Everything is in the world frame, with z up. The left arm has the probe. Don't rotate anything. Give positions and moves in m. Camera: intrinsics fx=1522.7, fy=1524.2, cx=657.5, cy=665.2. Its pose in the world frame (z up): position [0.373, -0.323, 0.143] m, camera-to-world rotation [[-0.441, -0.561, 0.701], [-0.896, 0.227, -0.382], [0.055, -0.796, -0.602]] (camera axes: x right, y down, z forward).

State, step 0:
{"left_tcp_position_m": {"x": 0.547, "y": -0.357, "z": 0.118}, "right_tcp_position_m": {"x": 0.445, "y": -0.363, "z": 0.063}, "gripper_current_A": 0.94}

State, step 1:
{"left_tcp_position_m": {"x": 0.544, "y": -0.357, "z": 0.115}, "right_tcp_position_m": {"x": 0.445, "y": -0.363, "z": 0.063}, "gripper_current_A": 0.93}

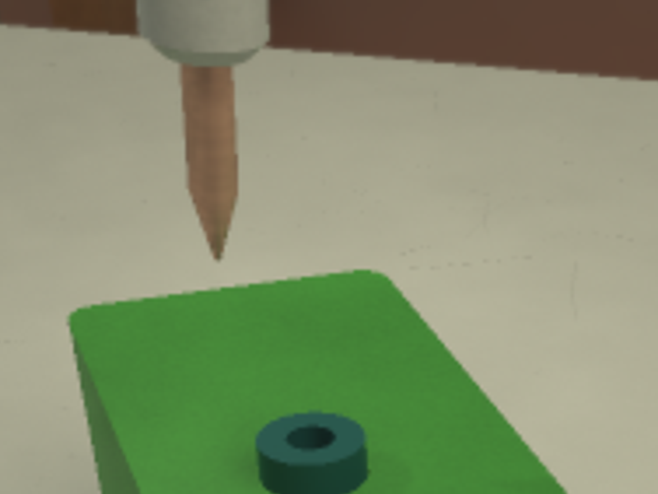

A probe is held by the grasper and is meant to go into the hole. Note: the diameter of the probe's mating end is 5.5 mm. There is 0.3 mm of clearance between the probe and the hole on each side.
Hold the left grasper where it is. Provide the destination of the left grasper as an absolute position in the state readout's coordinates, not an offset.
{"x": 0.544, "y": -0.357, "z": 0.115}
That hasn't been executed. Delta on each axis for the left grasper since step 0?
{"x": -0.003, "y": 0.000, "z": -0.003}
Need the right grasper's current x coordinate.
0.445 m
